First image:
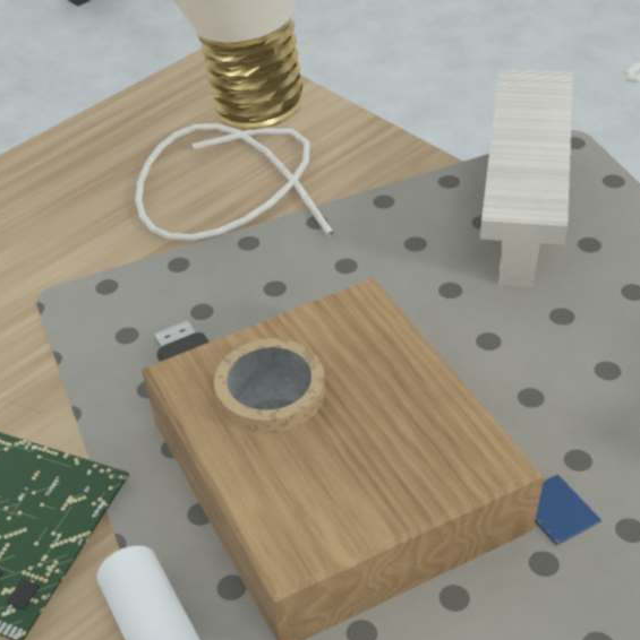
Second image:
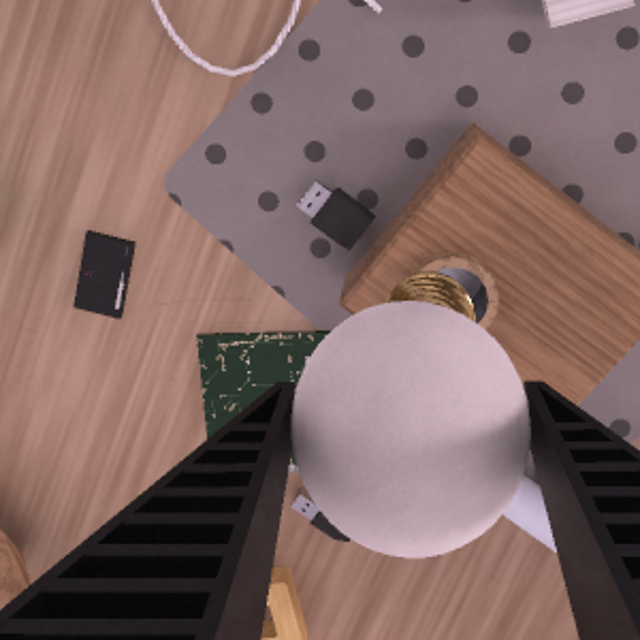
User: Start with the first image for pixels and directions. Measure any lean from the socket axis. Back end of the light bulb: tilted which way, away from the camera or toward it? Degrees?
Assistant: Away from the camera, 3°
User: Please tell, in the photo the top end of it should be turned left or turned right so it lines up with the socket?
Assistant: right
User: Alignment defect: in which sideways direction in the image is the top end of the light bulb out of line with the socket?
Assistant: Left
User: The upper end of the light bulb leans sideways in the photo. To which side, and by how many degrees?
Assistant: Left, 4°
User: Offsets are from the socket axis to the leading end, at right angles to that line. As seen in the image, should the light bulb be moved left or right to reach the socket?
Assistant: Left
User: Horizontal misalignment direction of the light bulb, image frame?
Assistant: right
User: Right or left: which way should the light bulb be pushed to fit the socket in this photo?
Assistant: It should be pushed to the left.
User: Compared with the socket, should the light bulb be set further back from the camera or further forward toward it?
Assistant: Further forward
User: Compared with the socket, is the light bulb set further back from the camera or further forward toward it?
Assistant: Further back
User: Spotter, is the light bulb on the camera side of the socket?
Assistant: No
